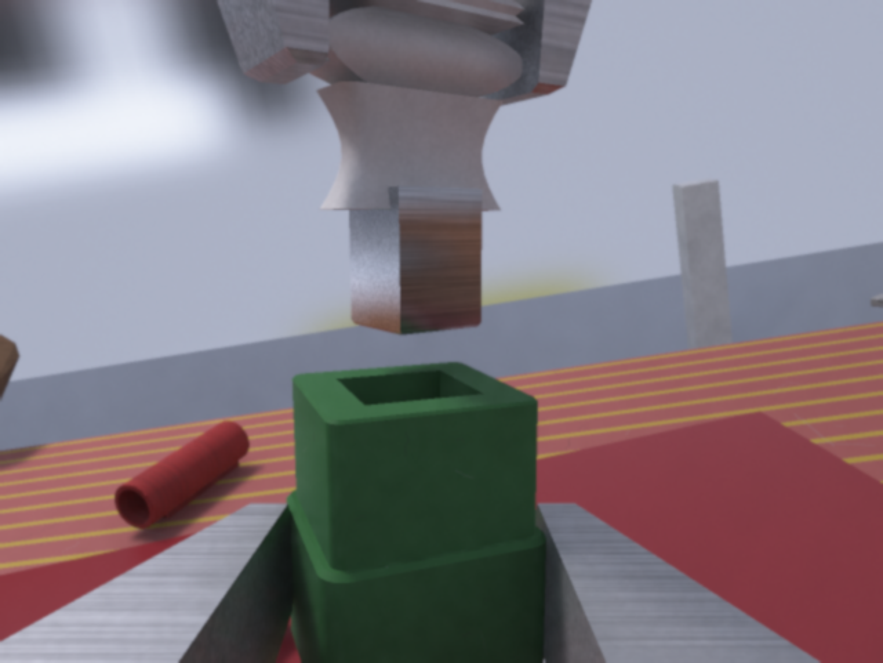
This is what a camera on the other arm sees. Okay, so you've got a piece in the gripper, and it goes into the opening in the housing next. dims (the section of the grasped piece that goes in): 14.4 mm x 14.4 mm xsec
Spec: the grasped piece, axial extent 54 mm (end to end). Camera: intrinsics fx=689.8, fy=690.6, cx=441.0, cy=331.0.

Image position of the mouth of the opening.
(406, 386)
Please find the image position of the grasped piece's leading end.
(415, 325)
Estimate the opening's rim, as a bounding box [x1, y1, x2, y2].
[335, 370, 484, 405]
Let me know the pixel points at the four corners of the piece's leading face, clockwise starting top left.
(354, 323), (427, 317), (477, 326), (401, 335)
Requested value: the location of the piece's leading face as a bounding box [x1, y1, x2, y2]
[354, 317, 477, 335]
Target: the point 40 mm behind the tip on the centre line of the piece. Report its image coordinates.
(413, 52)
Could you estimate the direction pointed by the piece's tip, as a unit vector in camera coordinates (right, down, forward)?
[0.00, 0.99, 0.15]
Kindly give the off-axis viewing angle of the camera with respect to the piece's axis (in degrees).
82°
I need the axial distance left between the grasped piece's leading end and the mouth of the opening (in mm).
7.1 mm
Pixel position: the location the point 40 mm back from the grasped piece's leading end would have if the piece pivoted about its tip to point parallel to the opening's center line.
(413, 52)
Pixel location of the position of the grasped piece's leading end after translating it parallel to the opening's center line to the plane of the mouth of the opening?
(415, 370)
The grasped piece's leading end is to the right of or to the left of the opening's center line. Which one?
right
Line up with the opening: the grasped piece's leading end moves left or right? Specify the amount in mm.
left, 1.4 mm
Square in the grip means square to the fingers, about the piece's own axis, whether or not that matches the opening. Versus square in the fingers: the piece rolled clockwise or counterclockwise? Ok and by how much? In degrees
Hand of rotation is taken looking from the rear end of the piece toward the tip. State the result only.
counterclockwise, 3°
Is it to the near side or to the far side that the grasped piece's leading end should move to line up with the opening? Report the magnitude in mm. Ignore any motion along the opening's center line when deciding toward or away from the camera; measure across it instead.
near side, 10.4 mm
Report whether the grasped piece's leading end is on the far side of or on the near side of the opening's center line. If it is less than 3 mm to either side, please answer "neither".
far side
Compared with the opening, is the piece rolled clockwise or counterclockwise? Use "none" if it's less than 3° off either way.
counterclockwise
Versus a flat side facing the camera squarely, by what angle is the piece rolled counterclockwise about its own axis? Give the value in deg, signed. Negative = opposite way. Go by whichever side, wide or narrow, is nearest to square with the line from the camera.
33
